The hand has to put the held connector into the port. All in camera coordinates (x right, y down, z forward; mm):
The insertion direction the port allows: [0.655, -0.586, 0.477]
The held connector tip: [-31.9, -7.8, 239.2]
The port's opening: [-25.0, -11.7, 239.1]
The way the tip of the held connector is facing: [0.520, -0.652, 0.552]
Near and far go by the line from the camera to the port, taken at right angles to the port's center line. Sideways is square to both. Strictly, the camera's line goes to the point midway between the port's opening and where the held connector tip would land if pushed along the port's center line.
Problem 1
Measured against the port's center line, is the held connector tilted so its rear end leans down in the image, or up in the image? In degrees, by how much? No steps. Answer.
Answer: down, 7.3°
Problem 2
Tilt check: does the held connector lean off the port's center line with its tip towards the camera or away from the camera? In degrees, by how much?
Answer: away, 6.3°
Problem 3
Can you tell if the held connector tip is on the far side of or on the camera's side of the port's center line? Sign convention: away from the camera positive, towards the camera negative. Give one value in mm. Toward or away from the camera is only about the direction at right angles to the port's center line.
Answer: 4.0
